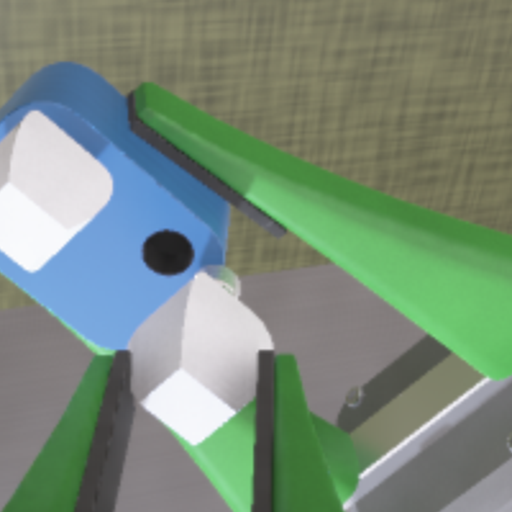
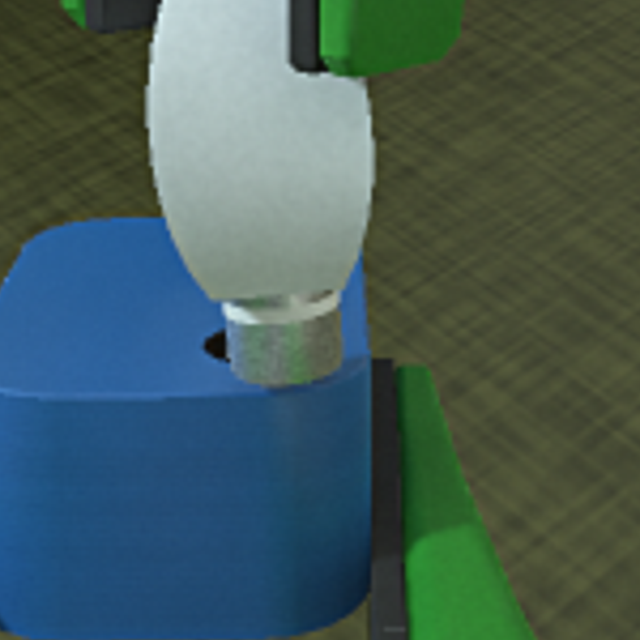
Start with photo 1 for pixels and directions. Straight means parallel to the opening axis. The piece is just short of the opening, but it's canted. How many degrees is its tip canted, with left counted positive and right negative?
-3.6°
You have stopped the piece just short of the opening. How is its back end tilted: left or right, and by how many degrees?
Left, 3.6°
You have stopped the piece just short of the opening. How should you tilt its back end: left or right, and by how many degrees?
Right, 3.6°
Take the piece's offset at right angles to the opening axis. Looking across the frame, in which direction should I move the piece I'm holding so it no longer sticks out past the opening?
To the left.
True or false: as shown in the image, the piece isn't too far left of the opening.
True
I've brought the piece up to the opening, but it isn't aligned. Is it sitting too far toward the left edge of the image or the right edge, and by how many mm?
The right edge, 8.7 mm
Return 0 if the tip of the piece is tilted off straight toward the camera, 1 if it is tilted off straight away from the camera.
0
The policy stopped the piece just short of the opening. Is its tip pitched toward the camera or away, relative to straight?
Its tip is pitched toward the camera.
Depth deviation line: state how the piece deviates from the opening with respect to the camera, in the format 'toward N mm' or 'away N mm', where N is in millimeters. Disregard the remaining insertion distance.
away 3.5 mm
